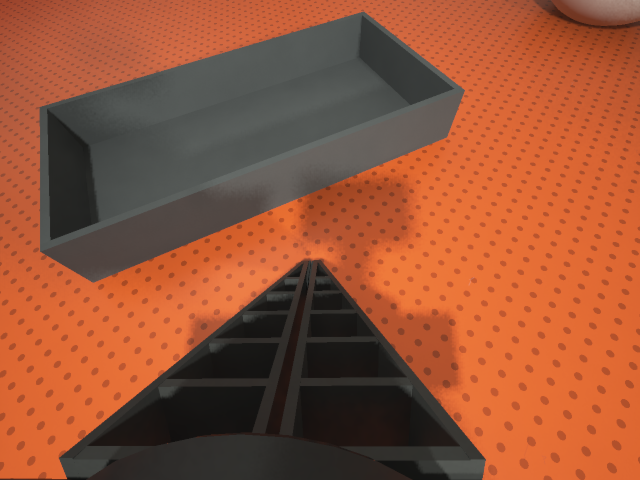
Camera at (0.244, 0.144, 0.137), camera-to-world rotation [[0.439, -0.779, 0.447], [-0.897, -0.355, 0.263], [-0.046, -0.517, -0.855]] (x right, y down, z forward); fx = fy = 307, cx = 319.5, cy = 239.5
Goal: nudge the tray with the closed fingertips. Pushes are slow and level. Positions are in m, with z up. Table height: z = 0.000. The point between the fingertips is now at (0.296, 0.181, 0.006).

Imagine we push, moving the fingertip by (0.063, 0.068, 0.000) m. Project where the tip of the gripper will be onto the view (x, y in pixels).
(260, 144)

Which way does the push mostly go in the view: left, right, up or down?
up

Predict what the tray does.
It slides along with almost no turn.
